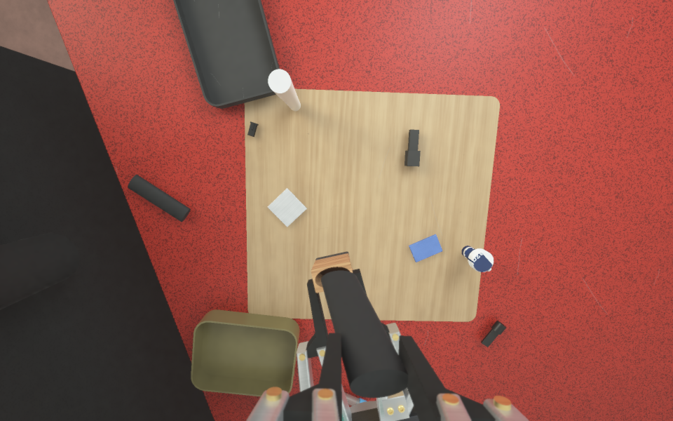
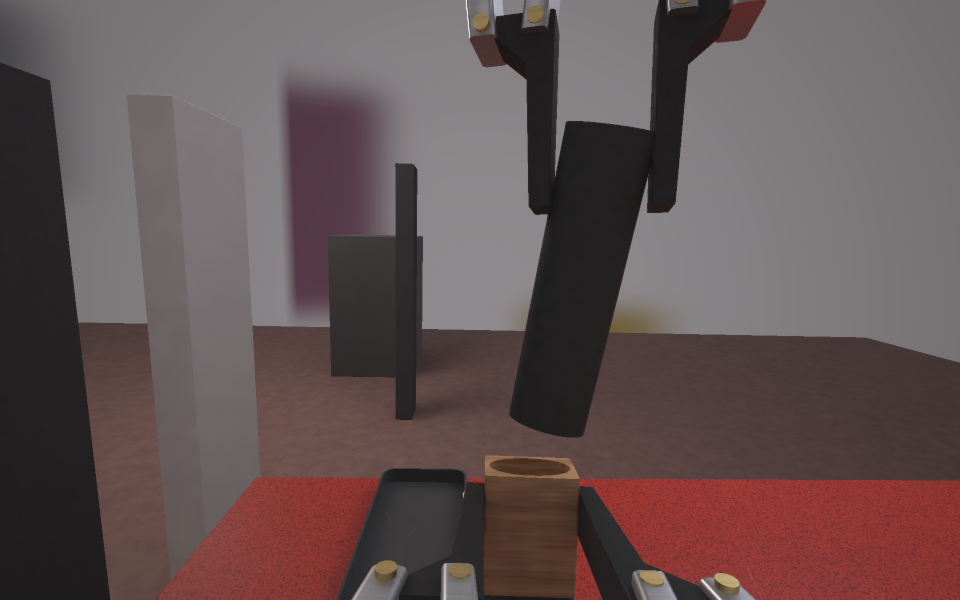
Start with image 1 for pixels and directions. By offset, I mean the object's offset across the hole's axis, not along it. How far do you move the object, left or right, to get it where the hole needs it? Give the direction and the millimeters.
4.5 mm left
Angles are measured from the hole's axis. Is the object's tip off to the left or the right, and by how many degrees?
The left, 10°
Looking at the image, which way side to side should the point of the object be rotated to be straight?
Right
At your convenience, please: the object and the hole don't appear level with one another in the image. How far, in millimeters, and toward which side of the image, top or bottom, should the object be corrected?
Toward the bottom, 2.0 mm
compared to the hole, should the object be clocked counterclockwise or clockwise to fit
counterclockwise
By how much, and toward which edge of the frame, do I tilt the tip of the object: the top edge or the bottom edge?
12° toward the bottom edge
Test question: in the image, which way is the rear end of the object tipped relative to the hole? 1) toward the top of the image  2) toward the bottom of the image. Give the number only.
2
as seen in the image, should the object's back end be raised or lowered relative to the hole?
it should be raised.
